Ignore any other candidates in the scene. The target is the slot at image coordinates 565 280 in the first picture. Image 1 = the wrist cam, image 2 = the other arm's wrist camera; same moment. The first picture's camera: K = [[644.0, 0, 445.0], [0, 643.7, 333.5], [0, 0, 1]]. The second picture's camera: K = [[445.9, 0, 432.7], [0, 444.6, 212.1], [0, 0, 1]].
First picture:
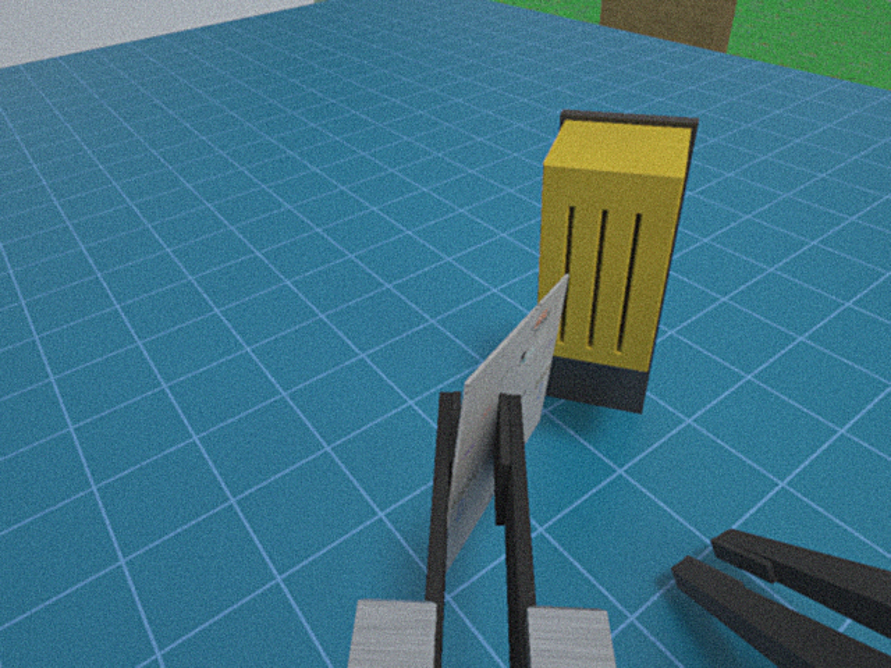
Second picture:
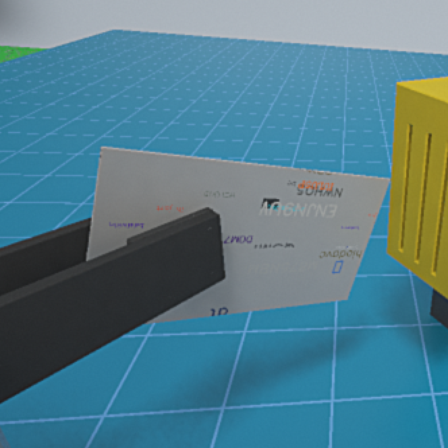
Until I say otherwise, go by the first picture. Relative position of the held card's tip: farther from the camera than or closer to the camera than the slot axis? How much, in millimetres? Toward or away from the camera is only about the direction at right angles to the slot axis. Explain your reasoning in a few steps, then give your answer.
The first picture: leading end at (552, 350), slot at (565, 280)
The second picture: leading end at (367, 241), slot at (404, 192)
Let g be the gap along the axis, d the offset away from the first picture's camera, and s the offset to the right in the first picture
s ≈ 3.3 mm
In the first picture it looks 23.4 mm out along the axis: 0.57 g + 0.82 d - 0.01 s = 23.4
In the second picture it looks 19.6 mm out along the axis: 0.8 g + 0.43 d - 0.42 s = 19.6
Solving: g = 17.4 mm, d = 16.5 mm
Answer: Farther, 16.5 mm

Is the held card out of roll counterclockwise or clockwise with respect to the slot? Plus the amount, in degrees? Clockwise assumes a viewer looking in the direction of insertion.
Clockwise, 4°

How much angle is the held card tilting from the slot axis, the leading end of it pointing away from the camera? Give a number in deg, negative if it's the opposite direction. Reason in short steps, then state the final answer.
If it were straight, the held card would be seen about 41° from end-on
It's seen about 26° from end-on
Its tail end leans 41 - 26 = 15° closer to the camera, so its leading end points farther from the camera
Answer: 15
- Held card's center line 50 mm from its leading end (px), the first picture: (504, 417)
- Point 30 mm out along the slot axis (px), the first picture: (546, 334)
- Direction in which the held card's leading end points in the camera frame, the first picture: [0.40, -0.34, 0.85]
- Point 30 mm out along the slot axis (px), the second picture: (339, 213)
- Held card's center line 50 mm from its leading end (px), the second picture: (235, 244)
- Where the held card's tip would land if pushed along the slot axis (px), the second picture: (402, 228)
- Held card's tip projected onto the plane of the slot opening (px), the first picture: (562, 319)

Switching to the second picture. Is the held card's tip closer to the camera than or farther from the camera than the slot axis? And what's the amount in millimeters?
Farther, 10.1 mm

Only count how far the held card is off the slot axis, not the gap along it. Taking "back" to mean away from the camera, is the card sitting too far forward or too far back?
too far back

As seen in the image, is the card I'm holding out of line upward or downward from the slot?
downward

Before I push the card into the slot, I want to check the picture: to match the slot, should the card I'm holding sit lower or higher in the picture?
higher
